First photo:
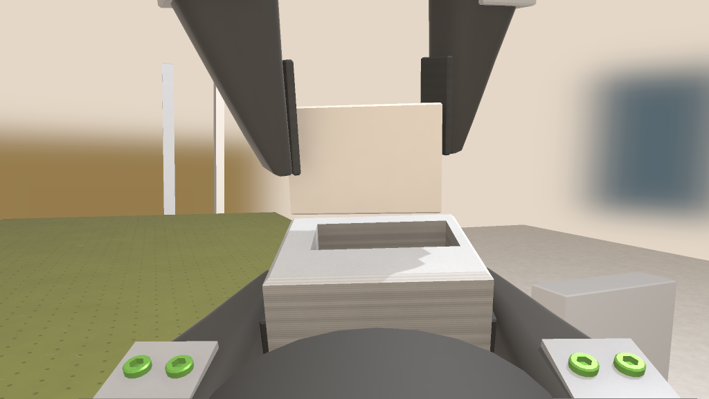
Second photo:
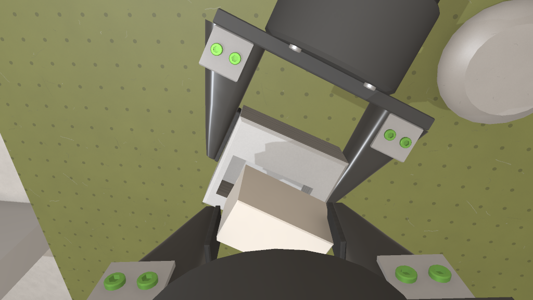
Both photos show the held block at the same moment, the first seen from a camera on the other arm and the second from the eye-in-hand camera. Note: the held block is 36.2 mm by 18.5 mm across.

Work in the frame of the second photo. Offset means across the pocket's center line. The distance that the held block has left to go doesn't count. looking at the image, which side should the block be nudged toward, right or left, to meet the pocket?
left
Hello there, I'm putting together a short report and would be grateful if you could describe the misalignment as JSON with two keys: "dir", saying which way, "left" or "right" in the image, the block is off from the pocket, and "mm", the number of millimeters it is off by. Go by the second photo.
{"dir": "right", "mm": 4.7}
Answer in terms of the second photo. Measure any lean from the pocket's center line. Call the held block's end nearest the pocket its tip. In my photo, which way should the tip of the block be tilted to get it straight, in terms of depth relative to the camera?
Away from the camera
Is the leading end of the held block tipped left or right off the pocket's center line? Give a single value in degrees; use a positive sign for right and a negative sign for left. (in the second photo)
2
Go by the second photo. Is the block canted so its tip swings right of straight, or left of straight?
Right
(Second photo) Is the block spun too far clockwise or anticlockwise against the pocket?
clockwise
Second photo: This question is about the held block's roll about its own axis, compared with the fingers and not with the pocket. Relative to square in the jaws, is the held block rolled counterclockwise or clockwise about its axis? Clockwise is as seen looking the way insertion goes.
Clockwise
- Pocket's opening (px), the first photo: [383, 234]
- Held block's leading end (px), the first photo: [366, 206]
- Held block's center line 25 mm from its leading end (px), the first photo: [364, 108]
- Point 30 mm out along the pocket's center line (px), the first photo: [381, 122]
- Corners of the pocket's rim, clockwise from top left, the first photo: [317, 224], [446, 220], [460, 246], [310, 250]
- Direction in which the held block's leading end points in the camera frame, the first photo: [0.03, 0.98, 0.19]
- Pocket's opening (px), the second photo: [264, 191]
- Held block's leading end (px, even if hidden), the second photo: [275, 200]
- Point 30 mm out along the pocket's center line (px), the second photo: [263, 230]
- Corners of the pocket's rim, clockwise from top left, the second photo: [233, 155], [313, 188], [293, 224], [215, 193]
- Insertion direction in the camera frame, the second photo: [0.01, -0.35, 0.94]
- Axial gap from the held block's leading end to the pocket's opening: 8.6 mm
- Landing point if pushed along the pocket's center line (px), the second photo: [275, 190]
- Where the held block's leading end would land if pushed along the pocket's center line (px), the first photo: [367, 237]
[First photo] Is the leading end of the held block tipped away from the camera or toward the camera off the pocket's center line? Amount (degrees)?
Toward, 5 degrees
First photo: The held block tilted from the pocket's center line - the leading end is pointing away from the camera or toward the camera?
Toward
